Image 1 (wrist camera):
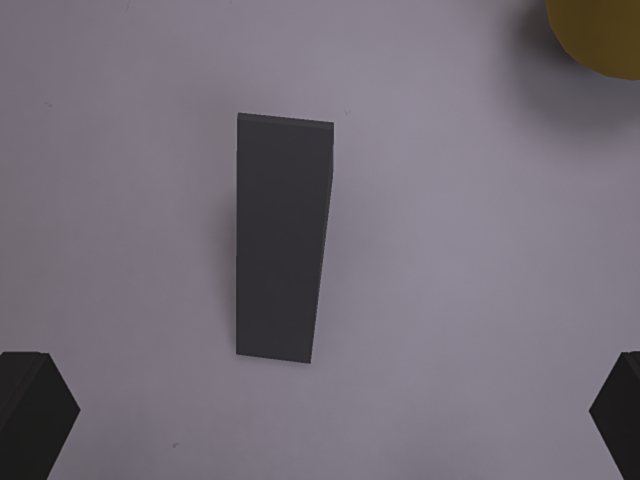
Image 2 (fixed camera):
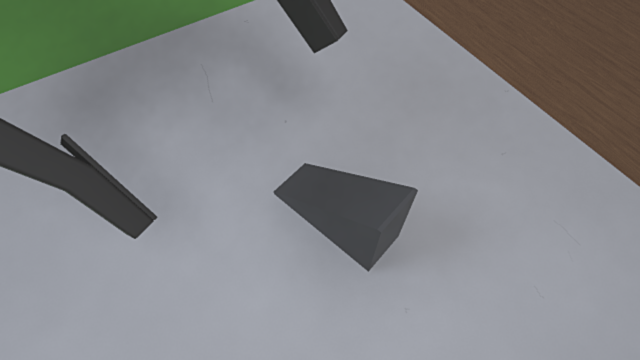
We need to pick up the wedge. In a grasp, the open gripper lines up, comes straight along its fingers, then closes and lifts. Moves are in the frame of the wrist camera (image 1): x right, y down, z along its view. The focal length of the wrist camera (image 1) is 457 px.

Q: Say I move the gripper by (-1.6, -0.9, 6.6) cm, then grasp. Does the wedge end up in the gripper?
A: Yes.

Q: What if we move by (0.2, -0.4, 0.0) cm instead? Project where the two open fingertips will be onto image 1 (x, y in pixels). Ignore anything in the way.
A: (78, 359) and (614, 359)

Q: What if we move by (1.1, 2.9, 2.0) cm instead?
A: (157, 477) and (596, 479)

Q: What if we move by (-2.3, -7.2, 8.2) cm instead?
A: (127, 122) and (405, 119)

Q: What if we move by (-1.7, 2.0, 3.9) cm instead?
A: (84, 409) and (455, 409)
